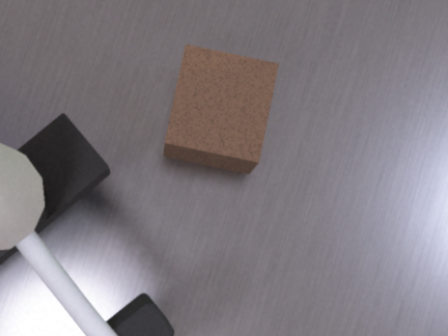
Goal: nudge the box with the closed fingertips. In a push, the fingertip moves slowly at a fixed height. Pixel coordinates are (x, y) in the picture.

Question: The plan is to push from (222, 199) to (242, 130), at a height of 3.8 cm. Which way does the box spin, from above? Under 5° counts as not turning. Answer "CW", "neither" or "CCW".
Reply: CCW
